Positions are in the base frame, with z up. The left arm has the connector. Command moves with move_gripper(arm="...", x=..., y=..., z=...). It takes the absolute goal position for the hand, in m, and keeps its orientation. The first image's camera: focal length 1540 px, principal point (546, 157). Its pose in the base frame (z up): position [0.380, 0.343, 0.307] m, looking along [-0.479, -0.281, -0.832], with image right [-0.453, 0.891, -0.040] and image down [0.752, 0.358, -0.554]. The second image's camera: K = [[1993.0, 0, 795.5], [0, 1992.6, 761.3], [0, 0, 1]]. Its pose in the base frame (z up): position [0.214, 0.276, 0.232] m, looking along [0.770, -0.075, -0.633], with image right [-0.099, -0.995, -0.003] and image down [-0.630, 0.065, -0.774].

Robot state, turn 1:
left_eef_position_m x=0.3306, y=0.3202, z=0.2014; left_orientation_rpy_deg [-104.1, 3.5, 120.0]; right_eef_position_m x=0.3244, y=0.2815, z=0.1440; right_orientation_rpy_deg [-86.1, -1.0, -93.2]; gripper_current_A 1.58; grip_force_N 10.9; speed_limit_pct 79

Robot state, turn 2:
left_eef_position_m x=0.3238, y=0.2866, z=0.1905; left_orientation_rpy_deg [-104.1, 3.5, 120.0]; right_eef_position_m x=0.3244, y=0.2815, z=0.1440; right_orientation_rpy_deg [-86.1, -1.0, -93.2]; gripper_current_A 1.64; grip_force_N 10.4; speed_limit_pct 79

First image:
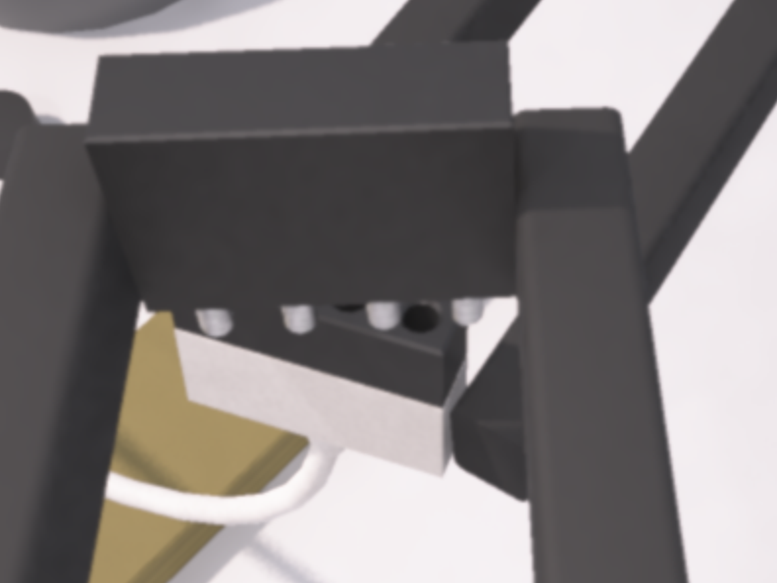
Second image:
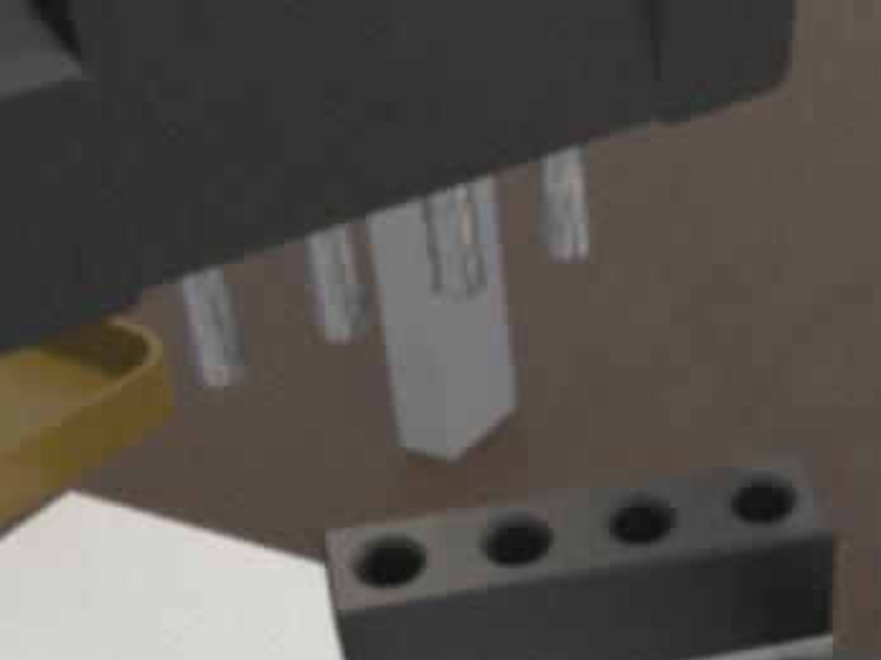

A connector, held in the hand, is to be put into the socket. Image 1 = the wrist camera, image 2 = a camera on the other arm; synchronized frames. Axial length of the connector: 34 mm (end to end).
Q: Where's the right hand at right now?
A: x=0.3244, y=0.2815, z=0.1440

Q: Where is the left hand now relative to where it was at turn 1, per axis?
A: x=-0.0068, y=-0.0336, z=-0.0109

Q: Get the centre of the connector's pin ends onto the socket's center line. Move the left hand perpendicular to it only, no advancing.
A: move_gripper(arm="left", x=0.3147, y=0.2768, z=0.1887)

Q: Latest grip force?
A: 10.4 N
